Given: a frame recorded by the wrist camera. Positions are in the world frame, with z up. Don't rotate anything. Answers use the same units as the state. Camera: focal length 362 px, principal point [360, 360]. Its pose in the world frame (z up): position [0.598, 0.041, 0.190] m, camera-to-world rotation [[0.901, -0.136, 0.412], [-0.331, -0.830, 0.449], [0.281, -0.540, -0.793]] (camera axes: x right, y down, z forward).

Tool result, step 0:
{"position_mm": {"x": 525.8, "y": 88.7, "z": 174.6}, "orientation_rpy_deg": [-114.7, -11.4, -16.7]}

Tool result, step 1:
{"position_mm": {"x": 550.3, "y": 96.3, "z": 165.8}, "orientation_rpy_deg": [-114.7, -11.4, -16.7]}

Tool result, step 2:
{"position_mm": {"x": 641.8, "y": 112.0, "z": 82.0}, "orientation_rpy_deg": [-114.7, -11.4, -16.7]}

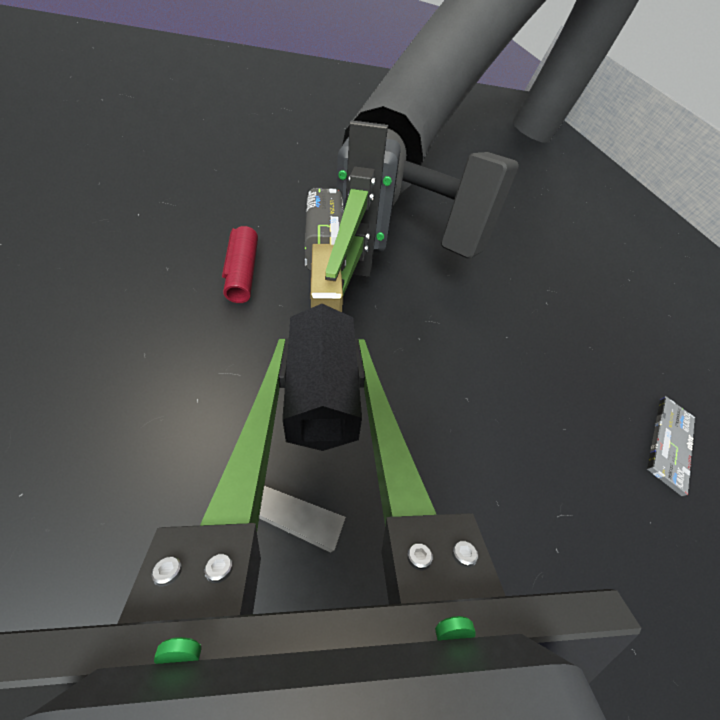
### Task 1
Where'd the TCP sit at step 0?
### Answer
{"x": 525.8, "y": 88.7, "z": 174.6}
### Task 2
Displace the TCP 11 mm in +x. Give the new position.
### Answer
{"x": 652.8, "y": 112.0, "z": 82.0}
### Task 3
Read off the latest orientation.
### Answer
[-114.7, -11.4, -16.7]
